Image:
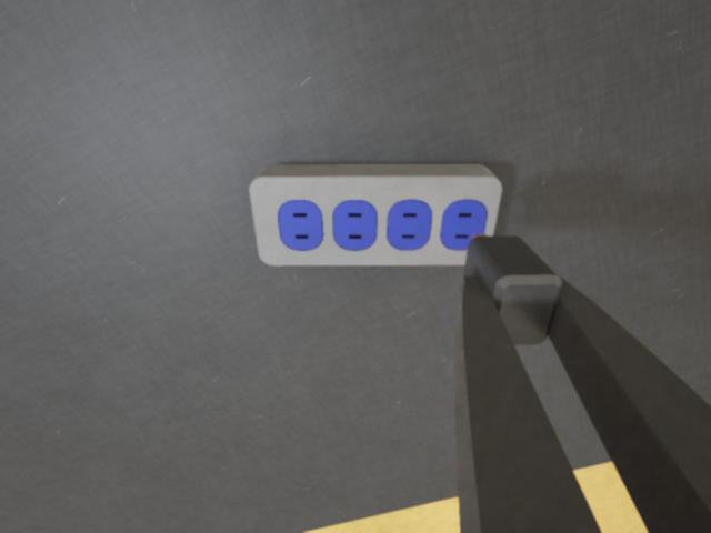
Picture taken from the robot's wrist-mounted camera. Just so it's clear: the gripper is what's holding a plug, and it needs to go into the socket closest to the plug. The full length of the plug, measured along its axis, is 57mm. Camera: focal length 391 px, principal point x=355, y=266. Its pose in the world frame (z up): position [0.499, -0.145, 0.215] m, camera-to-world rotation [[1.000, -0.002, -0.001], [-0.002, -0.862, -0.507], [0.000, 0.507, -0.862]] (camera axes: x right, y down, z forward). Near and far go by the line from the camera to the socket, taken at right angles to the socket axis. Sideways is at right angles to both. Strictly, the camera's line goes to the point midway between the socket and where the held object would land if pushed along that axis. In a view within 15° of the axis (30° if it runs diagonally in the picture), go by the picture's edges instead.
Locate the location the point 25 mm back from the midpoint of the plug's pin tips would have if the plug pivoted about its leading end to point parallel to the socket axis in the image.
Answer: x=492, y=275

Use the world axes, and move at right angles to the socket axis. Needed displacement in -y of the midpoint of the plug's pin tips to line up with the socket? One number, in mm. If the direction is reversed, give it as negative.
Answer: 0.9

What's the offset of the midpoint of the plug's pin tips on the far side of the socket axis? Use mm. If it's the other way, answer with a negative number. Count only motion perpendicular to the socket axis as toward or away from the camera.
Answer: -0.8

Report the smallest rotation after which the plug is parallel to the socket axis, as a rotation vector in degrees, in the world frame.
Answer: [3, -1, 0]

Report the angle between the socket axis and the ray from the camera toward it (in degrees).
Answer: 29

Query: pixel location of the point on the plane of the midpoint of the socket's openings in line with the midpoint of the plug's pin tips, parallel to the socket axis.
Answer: x=463, y=224

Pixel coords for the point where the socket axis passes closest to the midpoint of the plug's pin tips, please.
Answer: x=477, y=249

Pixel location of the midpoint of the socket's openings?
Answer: x=463, y=225

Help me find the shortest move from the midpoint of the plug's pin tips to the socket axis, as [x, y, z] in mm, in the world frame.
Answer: [0.1, -0.9, 0.0]

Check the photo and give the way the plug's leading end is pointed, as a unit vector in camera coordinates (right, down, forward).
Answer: [-0.02, -0.46, 0.89]

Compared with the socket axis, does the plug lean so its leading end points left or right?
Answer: Left

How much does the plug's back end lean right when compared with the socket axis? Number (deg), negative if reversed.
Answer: 3

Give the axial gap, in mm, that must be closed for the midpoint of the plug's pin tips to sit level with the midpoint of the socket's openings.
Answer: 27.3 mm

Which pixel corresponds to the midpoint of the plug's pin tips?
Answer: x=477, y=247
